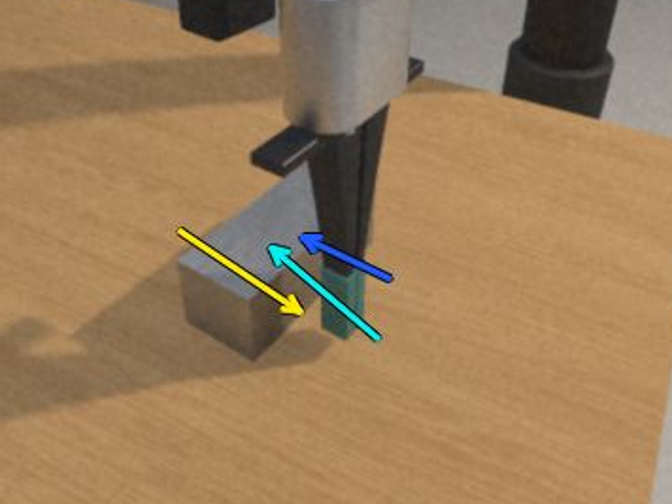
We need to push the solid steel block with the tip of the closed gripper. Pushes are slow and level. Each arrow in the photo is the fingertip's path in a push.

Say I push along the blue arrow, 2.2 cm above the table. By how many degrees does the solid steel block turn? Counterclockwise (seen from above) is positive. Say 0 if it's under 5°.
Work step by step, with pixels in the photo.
The push goes from (389, 278) to (303, 237).
In the photo, it goes mostly left.
The center of mass is at (284, 250).
The push's line passes above the center of mass.
Pushing left, above the center of mass, turns it counterclockwise.
Answer: 19
